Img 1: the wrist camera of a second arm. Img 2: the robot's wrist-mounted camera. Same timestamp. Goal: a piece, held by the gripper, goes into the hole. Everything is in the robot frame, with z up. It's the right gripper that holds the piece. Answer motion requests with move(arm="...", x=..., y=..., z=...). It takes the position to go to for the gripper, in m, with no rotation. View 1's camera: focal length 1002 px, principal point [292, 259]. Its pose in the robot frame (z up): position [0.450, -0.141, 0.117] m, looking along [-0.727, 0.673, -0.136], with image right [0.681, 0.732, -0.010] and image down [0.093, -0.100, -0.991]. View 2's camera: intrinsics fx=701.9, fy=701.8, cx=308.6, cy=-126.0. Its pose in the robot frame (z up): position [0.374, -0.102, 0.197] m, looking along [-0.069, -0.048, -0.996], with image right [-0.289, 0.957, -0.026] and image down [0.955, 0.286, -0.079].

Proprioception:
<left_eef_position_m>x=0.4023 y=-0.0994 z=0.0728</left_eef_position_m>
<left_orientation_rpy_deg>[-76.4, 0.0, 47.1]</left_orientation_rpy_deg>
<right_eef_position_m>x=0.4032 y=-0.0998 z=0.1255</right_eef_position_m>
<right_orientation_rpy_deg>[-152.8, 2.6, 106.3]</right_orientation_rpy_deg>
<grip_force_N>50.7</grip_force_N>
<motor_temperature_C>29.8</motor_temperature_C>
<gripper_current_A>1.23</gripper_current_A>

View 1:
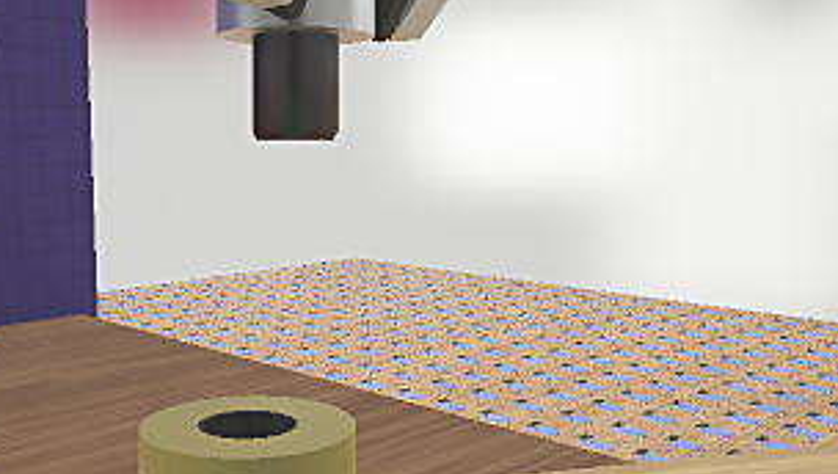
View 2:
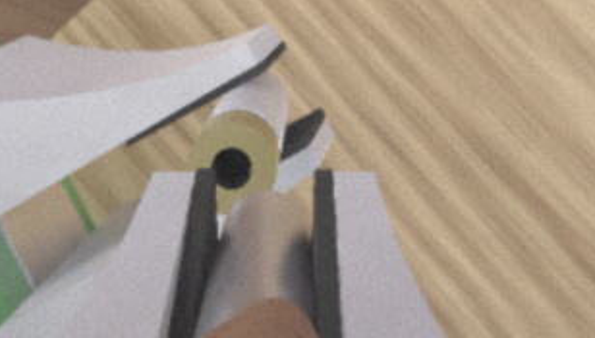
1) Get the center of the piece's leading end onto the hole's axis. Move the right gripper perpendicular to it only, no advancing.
move(arm="right", x=0.4053, y=-0.1056, z=0.1256)
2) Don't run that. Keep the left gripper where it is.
move(arm="left", x=0.4023, y=-0.0994, z=0.0728)
